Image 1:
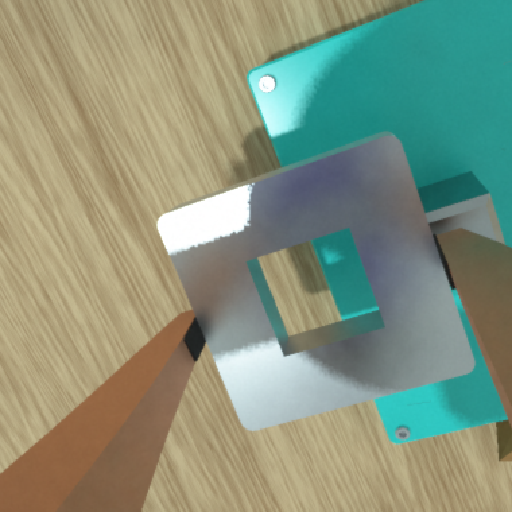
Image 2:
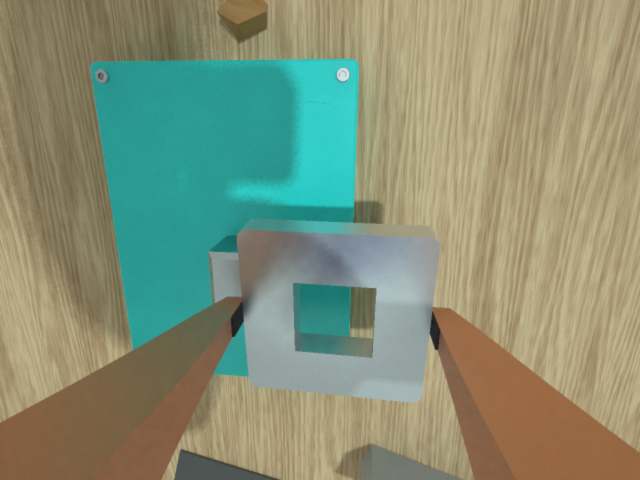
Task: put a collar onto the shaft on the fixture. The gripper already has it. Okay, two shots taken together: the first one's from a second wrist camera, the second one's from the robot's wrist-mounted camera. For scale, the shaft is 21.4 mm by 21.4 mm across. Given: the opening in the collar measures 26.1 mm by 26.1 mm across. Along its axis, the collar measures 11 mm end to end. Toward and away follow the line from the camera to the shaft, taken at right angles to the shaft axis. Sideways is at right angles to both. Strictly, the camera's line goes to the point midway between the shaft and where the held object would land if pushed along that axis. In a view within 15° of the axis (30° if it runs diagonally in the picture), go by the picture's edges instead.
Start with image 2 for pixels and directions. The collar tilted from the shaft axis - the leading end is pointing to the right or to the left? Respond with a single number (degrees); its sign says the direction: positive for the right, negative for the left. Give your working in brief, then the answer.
Leading end at [336, 304]
10 mm back along its center line: [333, 320]
If it were straight, that would be at [335, 317]
The difference has a component of 0.0 px to the left
At about 3.08 px/mm, that's 0.0 / 3.08 = 0.0 mm
Its tail end leans asin(0.0 / 10) = 0° that way
Answer: 0
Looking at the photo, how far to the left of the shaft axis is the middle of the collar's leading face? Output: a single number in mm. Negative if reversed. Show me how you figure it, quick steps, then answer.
Leading end at [336, 304], shaft at [236, 282]
Gap along the axis ≈ 3.6 mm
Pushed straight on, it lands at [337, 299]
Its miss has a component of 99.1 px to the right
Scale that way ≈ 2.78 px/mm
Offset = 99.1 / 2.78 = 35.6 mm
Answer: -35.6
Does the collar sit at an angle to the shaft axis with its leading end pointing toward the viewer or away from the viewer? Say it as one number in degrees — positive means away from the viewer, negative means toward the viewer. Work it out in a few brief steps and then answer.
If it were straight, the collar would be seen about 26° from end-on
It's seen about 31° from end-on
Its tail end leans 31 - 26 = 5° away from the viewer, so its leading end points toward the viewer
Answer: -5
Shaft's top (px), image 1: [460, 246]
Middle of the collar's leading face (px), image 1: [317, 278]
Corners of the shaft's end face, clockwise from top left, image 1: [416, 226], [486, 205], [504, 266], [437, 286]
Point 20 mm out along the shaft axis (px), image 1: [479, 282]
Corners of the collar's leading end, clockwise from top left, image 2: [246, 217], [436, 225], [417, 381], [257, 366]
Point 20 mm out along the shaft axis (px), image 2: [217, 307]
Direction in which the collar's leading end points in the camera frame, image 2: [0.14, -0.37, 0.92]
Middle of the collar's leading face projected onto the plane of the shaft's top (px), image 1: [318, 271]
